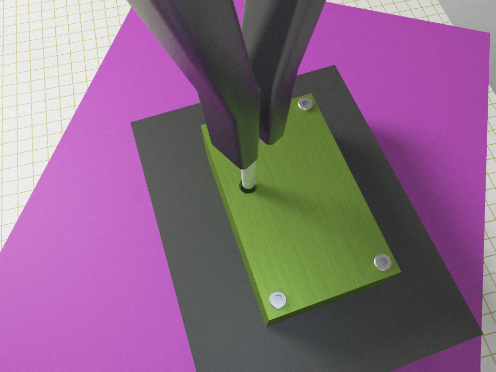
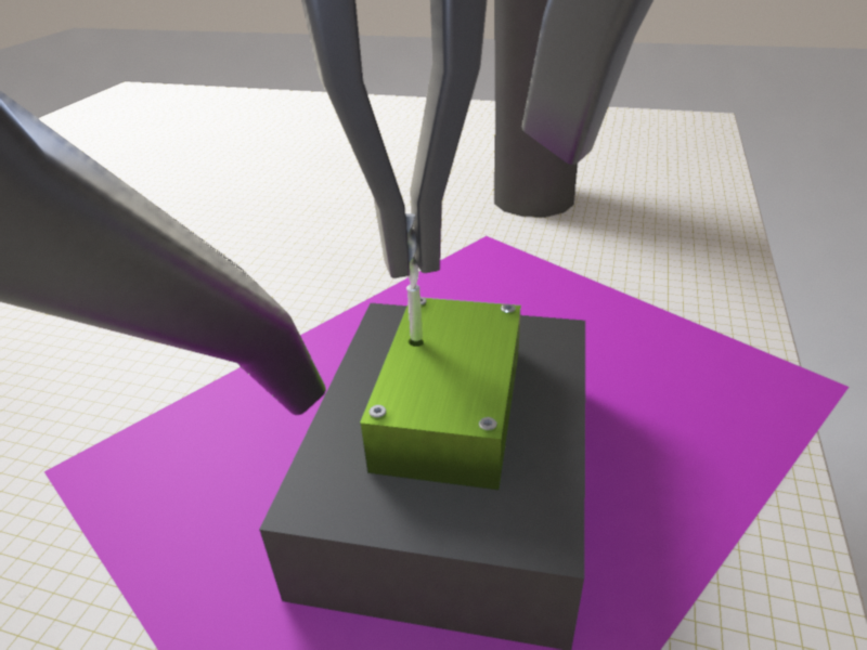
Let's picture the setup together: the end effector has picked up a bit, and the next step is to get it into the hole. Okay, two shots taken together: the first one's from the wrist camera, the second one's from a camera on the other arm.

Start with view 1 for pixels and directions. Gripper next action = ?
It's lined up and straight, so push it straight in.
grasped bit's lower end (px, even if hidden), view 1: (248, 183)
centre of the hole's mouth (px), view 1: (248, 185)
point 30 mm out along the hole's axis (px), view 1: (248, 150)
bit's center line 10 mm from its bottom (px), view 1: (248, 172)
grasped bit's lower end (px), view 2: (416, 337)
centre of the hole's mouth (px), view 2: (416, 341)
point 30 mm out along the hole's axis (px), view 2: (412, 283)
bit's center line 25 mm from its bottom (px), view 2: (413, 289)
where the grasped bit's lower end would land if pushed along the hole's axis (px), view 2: (416, 341)
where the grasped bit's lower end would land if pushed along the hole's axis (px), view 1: (248, 185)

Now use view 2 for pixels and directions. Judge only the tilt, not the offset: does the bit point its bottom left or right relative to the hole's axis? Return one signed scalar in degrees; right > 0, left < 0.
0.0

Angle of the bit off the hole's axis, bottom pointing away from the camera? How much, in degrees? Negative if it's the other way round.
0.1
